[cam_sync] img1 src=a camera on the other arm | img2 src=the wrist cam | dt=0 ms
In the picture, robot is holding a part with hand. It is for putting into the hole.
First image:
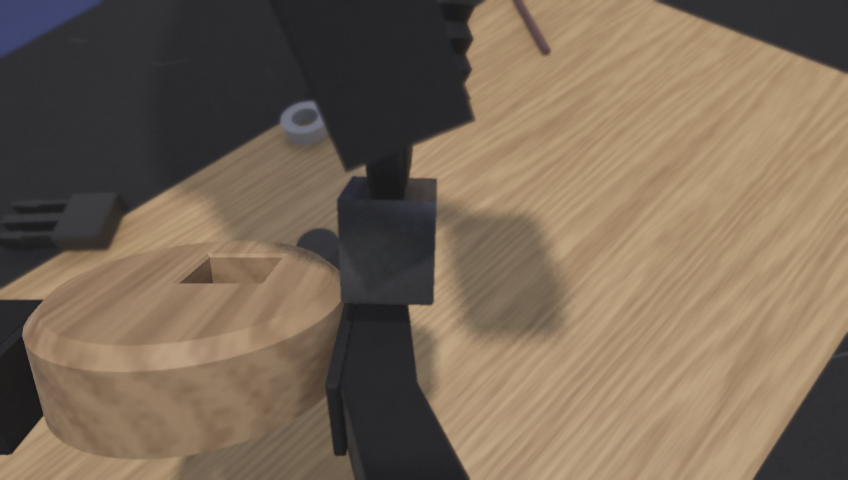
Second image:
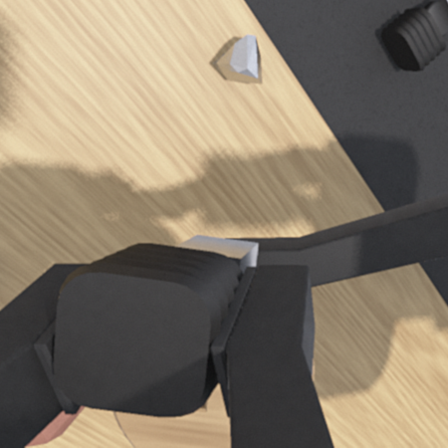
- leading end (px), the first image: (391, 285)
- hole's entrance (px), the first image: (232, 267)
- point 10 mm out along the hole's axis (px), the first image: (226, 214)
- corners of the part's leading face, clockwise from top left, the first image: (356, 268), (432, 270), (431, 305), (343, 302)
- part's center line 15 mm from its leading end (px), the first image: (391, 196)
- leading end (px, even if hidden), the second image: (225, 267)
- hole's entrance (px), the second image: (177, 379)
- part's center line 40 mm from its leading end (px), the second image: (152, 329)
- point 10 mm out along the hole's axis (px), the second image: (158, 400)
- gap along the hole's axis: 0.001 m
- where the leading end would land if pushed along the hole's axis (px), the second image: (226, 267)
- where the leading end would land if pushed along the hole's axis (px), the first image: (391, 288)
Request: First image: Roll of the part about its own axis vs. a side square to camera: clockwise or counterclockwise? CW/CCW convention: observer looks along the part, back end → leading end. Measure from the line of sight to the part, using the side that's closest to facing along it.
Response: clockwise
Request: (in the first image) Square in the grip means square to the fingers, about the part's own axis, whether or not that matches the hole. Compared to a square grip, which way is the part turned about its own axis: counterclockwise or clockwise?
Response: clockwise
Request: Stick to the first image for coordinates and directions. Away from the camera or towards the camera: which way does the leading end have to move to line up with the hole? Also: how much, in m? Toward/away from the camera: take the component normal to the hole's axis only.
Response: away, 0.017 m
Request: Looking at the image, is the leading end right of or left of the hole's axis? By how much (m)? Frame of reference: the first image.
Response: right, 0.026 m
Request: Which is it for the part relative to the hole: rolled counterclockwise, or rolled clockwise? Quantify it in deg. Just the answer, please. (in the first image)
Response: clockwise, 1.3 degrees
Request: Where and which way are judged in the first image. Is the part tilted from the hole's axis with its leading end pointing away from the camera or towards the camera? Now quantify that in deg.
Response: away, 2.5 degrees
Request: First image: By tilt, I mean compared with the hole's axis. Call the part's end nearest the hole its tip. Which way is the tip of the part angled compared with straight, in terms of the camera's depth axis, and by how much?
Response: Away from the camera, 2.5°
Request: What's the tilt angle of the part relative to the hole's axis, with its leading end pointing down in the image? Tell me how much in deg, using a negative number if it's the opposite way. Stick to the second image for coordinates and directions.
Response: 0.9
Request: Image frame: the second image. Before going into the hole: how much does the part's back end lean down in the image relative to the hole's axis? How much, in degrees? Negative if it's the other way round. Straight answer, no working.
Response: -0.9
